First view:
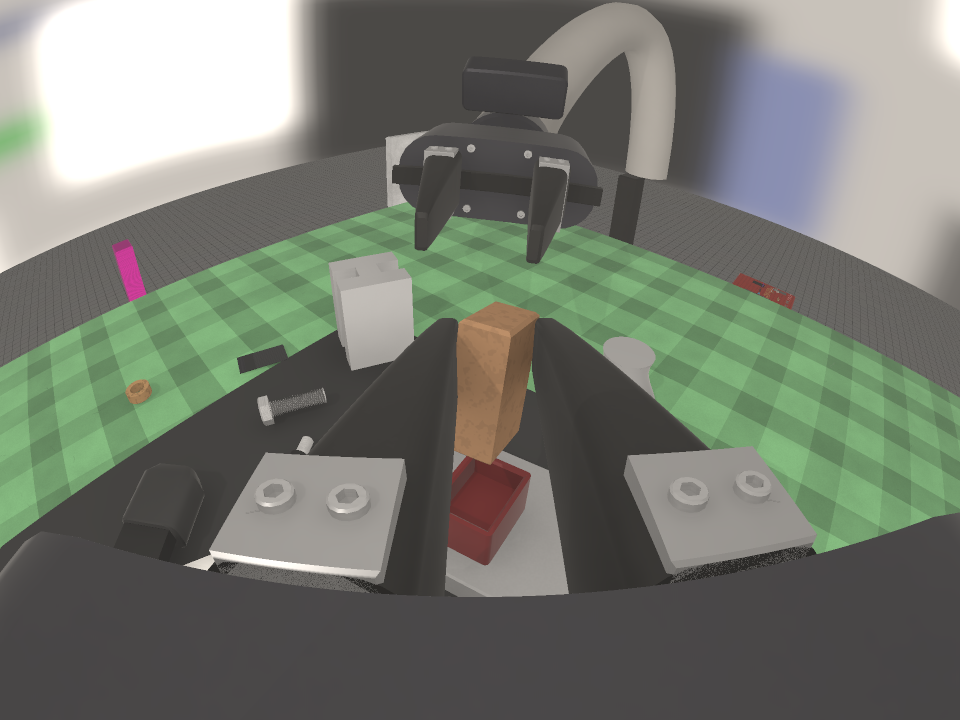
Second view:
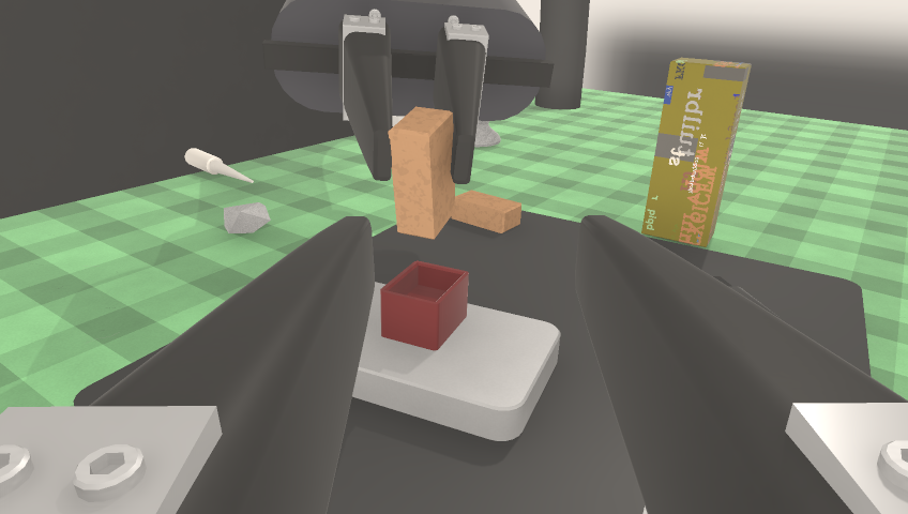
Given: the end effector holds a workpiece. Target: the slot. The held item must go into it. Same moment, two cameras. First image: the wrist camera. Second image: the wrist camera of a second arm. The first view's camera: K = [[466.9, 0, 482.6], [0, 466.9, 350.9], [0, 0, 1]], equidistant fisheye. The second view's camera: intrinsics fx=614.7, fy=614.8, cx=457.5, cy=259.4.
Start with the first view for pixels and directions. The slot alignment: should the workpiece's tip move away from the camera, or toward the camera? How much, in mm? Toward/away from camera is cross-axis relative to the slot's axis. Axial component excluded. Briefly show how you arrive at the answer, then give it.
The first view: bottom at (483, 441), slot at (480, 489)
The second view: bottom at (427, 223), slot at (426, 280)
Let g be the gap along the axis, d the offset away from the first view's camera, and s the offset to the right in the first view
s ≈ -0.2 mm
In the first view it looks 14.1 mm out along the axis: 0.61 g + 0.79 d = 14.1
In the second view it looks 20.6 mm out along the axis: 0.9 g - 0.44 d - 0.01 s = 20.6
Solving: g = 22.9 mm, d = 0.1 mm
So: toward, 0.1 mm
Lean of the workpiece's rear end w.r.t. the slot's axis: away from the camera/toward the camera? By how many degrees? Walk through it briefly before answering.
If it were straight, the workpiece would be seen about 44° from end-on
It's seen about 55° from end-on
Its rear end leans 55 - 44 = 11° away from the camera, so its bottom points toward the camera
So: away, 11°
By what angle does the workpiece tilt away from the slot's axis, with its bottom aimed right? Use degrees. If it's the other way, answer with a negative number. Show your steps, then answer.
Bottom at (483, 441)
30 mm back along its center line: (497, 347)
If it were straight, that would be at (488, 357)
The difference has a component of 8.1 px right
At about 3.92 px/mm, that's 8.1 / 3.92 = 2.1 mm
Its rear end leans asin(2.1 / 30) = 4° that way, so its bottom points left
So: -4
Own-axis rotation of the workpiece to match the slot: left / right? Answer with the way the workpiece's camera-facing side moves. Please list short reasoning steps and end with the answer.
Across its bottom, its midline runs from (465, 434) to (501, 448)
Matched to the slot, that would run from (466, 433) to (501, 448)
So it's rolled about 2° right
So: left
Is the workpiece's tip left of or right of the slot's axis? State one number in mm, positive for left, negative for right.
+0.2
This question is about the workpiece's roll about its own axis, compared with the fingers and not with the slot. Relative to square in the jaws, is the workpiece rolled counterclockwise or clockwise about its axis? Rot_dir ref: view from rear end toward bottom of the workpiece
clockwise
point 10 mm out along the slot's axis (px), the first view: (482, 470)
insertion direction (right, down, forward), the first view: [-0.04, 0.82, 0.58]
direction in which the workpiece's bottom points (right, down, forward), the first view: [-0.12, 0.90, 0.41]
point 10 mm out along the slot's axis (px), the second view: (426, 256)
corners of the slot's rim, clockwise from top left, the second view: (387, 289), (418, 263), (462, 273), (434, 300)
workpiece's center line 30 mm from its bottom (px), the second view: (422, 145)
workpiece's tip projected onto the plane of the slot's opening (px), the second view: (426, 281)
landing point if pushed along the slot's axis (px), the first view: (480, 489)
